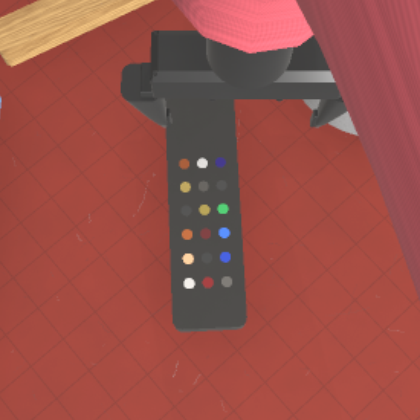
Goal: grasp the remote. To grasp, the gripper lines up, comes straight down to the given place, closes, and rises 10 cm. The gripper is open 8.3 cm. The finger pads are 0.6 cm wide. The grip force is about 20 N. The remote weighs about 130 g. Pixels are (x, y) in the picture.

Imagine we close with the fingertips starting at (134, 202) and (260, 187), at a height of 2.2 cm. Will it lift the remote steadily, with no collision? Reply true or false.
false
